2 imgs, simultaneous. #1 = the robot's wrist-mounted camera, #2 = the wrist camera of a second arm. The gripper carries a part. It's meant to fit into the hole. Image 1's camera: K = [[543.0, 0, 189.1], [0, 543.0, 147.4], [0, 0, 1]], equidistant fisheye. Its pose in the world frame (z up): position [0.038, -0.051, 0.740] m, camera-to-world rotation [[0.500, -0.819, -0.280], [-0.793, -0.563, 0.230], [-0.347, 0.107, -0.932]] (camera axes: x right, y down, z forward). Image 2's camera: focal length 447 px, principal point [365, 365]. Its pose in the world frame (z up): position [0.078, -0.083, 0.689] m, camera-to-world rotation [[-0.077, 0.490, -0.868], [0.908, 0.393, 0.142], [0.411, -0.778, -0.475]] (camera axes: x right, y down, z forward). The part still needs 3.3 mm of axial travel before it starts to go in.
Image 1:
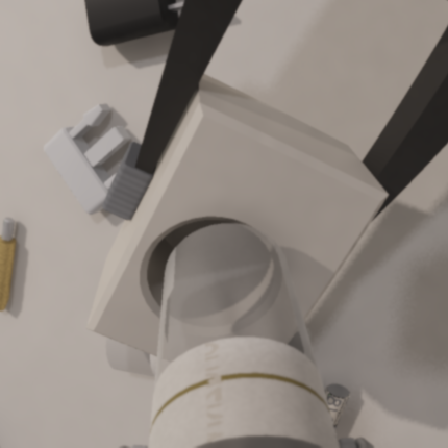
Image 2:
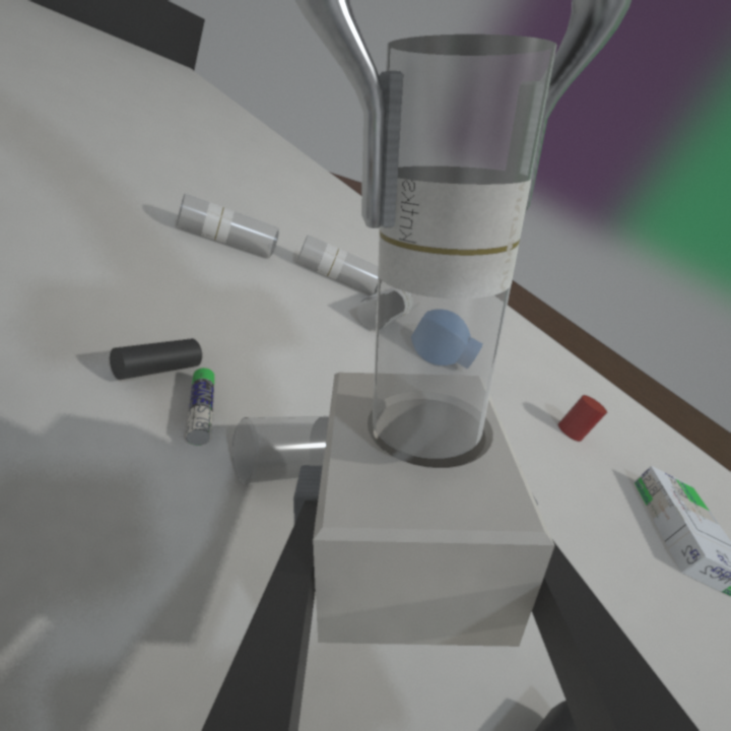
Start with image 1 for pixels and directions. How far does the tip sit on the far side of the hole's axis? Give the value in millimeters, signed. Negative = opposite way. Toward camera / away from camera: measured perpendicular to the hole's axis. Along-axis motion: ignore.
-3.0
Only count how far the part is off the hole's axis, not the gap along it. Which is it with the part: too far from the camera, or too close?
Too close to the camera, 3.0 mm.
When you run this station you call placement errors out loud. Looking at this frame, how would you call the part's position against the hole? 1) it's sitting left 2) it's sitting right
2
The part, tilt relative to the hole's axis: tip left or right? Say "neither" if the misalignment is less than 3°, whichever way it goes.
neither
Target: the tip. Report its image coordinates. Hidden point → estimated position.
[226, 276]
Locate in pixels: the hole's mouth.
[210, 280]
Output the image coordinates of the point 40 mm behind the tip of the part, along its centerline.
[238, 403]
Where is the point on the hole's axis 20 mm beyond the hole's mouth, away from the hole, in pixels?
[213, 333]
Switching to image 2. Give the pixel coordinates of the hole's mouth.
[429, 425]
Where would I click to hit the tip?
[426, 424]
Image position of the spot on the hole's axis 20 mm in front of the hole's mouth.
[437, 359]
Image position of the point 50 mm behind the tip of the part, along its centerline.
[449, 224]
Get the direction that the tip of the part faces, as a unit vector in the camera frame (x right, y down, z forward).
[-0.02, 0.87, 0.50]
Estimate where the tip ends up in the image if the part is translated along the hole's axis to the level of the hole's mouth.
[425, 435]
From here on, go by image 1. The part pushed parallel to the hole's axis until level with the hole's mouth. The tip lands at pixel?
[225, 268]
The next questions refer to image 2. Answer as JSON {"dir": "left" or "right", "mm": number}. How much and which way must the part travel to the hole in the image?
{"dir": "right", "mm": 0.8}
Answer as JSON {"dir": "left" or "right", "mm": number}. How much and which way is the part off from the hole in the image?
{"dir": "left", "mm": 0.8}
